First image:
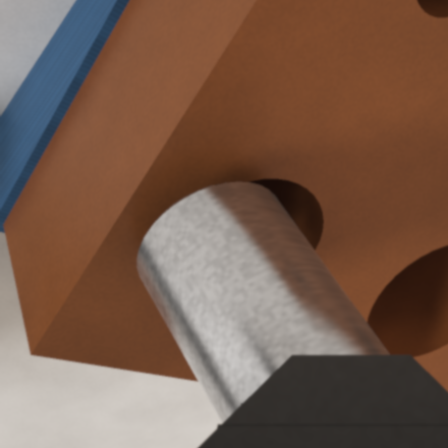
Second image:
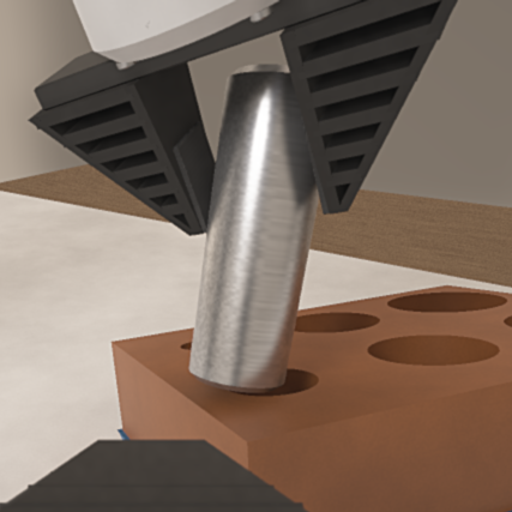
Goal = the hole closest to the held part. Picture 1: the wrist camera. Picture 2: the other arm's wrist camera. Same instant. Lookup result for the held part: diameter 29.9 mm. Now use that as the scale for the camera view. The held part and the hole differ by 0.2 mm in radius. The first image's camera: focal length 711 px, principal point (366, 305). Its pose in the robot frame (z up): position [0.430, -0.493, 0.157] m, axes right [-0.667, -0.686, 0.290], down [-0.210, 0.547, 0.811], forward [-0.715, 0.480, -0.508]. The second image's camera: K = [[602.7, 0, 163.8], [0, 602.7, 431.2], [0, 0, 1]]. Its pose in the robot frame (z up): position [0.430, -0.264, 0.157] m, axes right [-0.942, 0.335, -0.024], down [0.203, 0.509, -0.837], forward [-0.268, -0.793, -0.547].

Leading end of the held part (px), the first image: (207, 234)
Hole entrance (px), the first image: (256, 239)
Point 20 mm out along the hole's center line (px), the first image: (292, 304)
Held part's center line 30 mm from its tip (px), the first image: (283, 352)
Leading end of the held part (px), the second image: (235, 380)
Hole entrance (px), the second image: (270, 381)
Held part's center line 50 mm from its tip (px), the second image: (262, 211)
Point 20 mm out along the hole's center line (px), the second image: (268, 319)
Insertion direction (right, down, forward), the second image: [0.10, 0.93, 0.36]
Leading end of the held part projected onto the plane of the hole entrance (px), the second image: (236, 389)
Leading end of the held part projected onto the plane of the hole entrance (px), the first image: (203, 225)
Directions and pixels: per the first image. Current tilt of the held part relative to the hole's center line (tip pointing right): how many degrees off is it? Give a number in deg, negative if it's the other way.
-5
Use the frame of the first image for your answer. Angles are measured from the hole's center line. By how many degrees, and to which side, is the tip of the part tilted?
5° to the left
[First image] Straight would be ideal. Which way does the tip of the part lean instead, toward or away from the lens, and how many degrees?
Toward the lens, 11°
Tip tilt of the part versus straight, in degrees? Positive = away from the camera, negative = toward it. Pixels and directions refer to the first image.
-11°
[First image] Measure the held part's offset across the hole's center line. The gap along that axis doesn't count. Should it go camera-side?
No.
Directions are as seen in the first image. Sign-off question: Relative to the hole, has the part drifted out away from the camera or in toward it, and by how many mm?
In toward the camera, 10 mm
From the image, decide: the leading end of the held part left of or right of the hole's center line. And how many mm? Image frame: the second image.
Left, 11 mm
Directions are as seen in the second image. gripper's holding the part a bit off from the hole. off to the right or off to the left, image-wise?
to the left
